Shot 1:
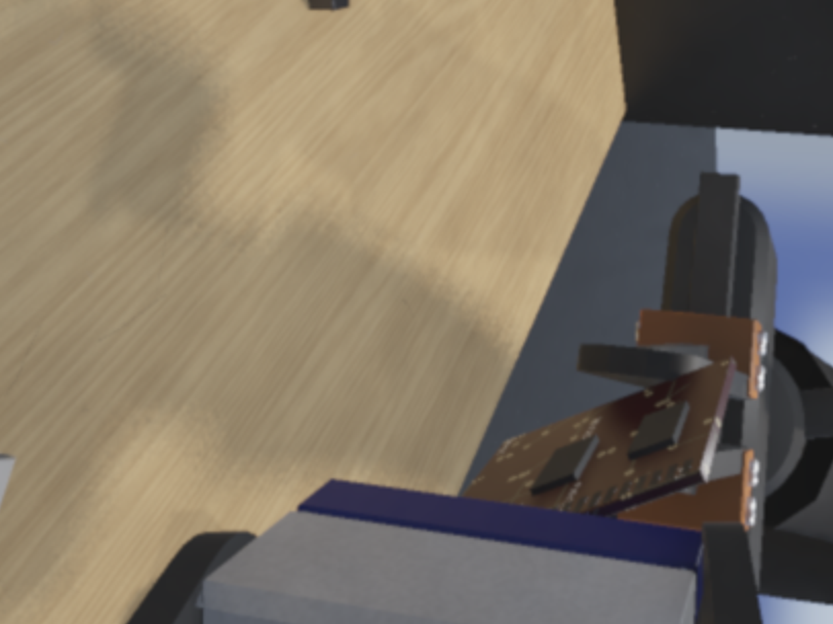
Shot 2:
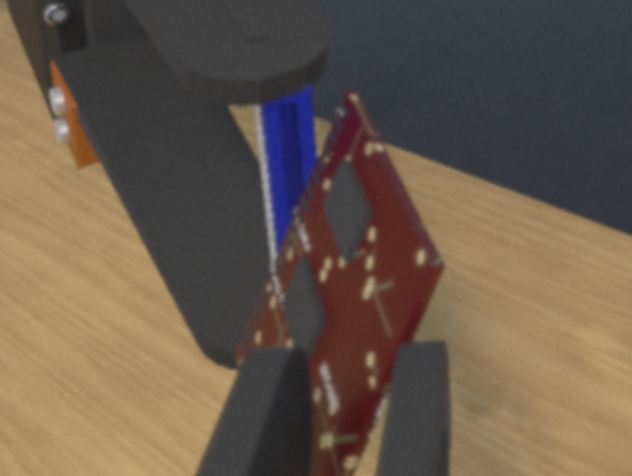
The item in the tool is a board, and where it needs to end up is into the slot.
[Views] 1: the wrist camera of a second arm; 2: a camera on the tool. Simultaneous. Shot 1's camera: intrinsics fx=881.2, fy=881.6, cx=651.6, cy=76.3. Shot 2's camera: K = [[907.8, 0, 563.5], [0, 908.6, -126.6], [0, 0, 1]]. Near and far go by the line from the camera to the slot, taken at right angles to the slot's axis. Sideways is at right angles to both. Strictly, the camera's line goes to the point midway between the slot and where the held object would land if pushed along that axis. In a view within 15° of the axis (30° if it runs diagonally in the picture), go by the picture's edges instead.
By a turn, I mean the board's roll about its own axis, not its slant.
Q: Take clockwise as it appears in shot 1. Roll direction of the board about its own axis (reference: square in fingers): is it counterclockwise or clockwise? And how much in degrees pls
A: 27° counterclockwise
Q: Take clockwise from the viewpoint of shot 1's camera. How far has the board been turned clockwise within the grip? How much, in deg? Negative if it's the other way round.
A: -27
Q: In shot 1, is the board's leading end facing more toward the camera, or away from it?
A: toward
